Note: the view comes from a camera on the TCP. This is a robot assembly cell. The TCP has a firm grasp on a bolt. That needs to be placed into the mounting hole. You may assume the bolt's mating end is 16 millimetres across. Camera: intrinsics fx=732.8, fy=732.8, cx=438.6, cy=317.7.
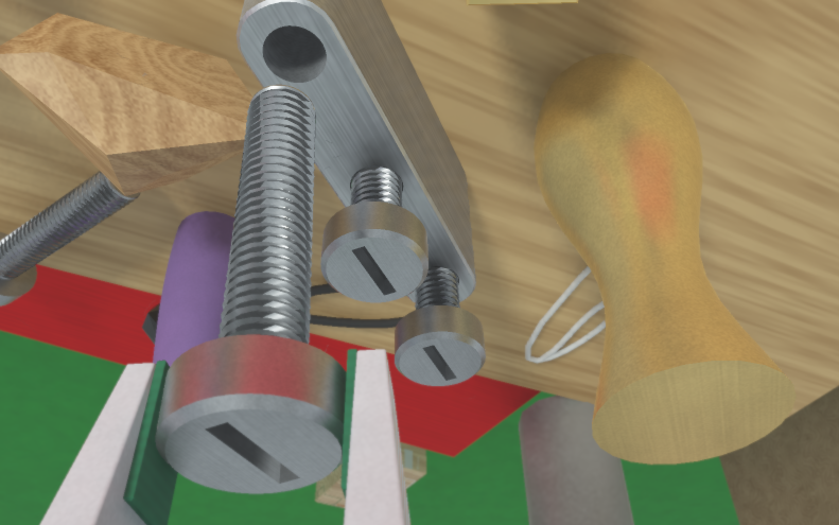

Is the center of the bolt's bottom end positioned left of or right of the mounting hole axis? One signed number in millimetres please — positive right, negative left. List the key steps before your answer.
Leading end at x=282, y=111, mounting hole at x=294, y=55
Gap along the axis ≈ 28.2 mm
Pushed straight in, it lands at x=293, y=46
Its miss has a component of 3.0 px left
Scale that way ≈ 3.95 px/mm
Offset = 3.0 / 3.95 = 0.8 mm
=> -0.8
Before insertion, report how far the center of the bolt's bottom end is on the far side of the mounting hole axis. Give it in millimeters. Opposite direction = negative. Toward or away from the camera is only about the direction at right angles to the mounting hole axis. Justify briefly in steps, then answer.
Leading end at x=282, y=111, mounting hole at x=294, y=55
Gap along the axis ≈ 28.2 mm
Pushed straight in, it lands at x=293, y=46
Its miss has a component of 8.2 px towards the camera
Scale that way ≈ 3.4 px/mm
Offset = 8.2 / 3.4 = 2.4 mm
=> -2.4
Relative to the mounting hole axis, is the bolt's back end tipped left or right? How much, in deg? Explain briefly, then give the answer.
Leading end at x=282, y=111
50 mm back along its center line: x=270, y=266
If it were straight, that would be at x=257, y=267
The difference has a component of 12.0 px right
At about 5.32 px/mm, that's 12.0 / 5.32 = 2.3 mm
Its back end leans asin(2.3 / 50) = 3° that way, so its leading end points left
=> 3° right
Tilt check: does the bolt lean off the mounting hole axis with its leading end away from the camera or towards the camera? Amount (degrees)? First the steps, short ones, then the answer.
If it were straight, the bolt would be seen about 37° from end-on
It's seen about 36° from end-on
Its back end leans 37 - 36 = 1° towards the camera, so its leading end points away from the camera
=> 1° away
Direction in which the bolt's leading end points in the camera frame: [-0.09, -0.77, 0.63]
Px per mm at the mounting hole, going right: 3.9
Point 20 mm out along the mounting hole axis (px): x=287, y=100
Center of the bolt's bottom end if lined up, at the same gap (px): x=284, y=120
